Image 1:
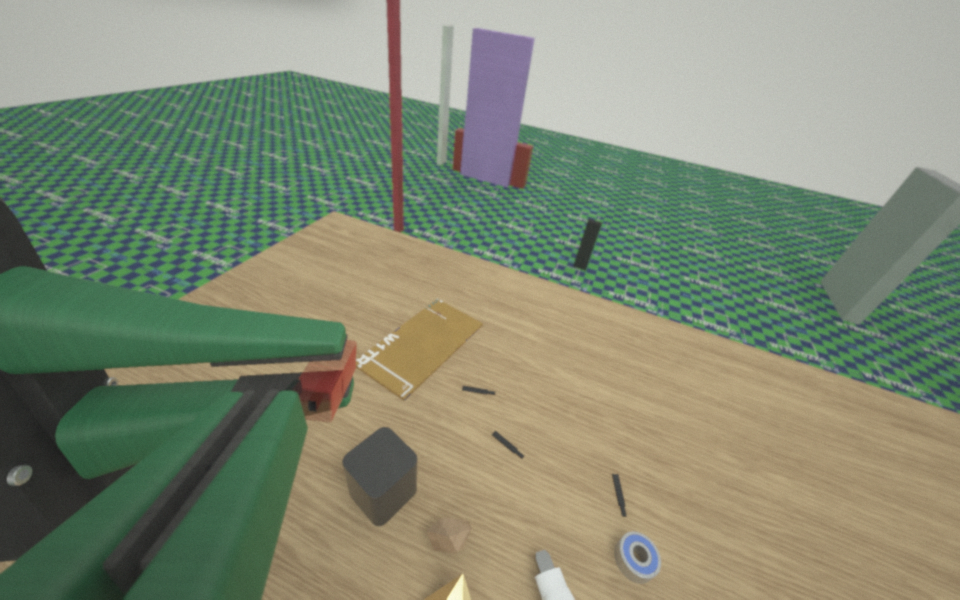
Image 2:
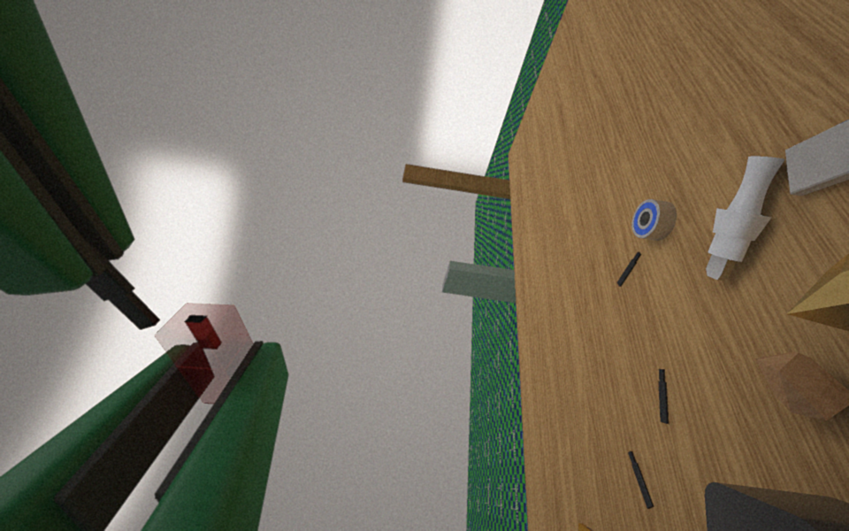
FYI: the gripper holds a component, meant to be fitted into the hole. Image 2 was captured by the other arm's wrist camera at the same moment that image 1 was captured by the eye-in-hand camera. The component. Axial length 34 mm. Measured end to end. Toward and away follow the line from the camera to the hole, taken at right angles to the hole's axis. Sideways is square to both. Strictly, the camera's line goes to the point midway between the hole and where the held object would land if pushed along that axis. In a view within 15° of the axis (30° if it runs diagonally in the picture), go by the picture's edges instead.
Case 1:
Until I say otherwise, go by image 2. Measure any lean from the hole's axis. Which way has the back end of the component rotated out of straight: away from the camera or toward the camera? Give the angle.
Away from the camera, 11.9°
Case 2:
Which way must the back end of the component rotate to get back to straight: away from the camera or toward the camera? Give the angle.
Toward the camera, 11.9°
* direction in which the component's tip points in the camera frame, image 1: [-0.05, -0.25, 0.97]
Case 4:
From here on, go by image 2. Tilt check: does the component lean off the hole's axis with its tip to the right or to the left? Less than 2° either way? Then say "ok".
right
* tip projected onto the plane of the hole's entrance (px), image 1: (299, 384)
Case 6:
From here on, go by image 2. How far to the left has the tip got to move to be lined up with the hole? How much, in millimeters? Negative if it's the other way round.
-6.8
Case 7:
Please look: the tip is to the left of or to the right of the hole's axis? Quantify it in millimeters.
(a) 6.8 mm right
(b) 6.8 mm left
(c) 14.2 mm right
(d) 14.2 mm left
b
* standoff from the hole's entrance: 0.6 mm
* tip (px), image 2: (150, 325)
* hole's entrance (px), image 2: (195, 318)
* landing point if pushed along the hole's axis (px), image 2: (152, 327)
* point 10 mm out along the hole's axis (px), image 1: (296, 435)
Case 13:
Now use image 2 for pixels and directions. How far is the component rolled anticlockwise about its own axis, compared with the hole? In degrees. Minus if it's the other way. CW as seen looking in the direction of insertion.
10.7
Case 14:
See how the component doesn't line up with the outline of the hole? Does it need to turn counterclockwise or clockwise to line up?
clockwise
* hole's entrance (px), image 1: (312, 406)
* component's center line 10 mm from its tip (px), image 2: (112, 287)
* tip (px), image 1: (298, 385)
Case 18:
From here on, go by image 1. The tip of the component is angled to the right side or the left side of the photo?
It is angled to the right side.
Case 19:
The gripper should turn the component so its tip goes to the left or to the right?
So the tip goes to the left.
